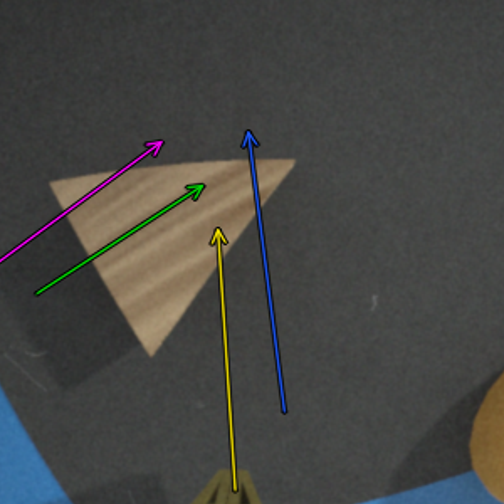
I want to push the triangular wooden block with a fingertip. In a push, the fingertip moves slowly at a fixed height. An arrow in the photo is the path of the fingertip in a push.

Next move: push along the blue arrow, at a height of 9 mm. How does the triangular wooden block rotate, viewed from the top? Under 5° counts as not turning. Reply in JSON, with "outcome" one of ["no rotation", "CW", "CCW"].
{"outcome": "CCW"}
